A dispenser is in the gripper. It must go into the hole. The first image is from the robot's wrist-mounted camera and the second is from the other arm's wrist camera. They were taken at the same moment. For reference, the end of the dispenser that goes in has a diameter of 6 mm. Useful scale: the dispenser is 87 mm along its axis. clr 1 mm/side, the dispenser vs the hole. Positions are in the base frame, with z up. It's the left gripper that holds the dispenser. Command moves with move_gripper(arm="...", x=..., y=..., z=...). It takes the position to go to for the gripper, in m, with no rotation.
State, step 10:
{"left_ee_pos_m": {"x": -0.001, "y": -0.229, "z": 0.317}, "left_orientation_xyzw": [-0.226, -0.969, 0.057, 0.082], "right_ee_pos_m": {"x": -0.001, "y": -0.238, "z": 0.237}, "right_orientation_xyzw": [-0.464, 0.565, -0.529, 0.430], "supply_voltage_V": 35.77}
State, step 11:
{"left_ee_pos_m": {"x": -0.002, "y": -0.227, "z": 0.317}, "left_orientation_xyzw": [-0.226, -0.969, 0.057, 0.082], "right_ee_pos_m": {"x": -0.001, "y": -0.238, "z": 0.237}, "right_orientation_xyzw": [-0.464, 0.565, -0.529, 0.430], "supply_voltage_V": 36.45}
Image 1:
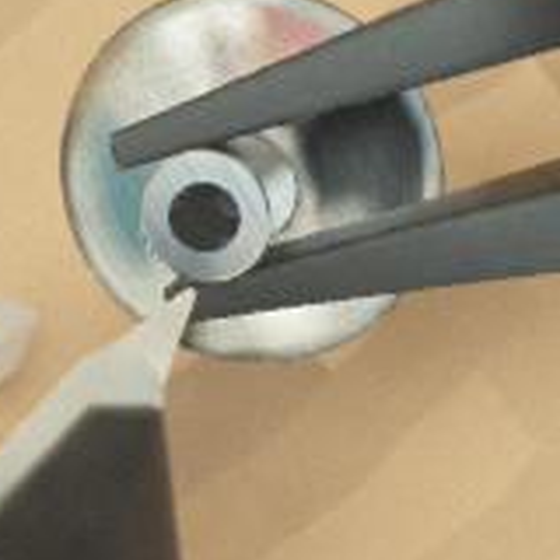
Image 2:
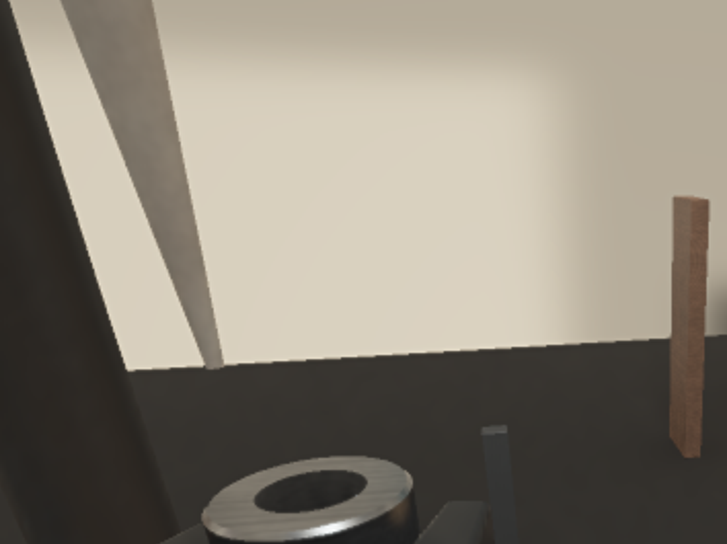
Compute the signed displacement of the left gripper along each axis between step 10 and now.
{"x": -0.001, "y": 0.002, "z": 0.000}
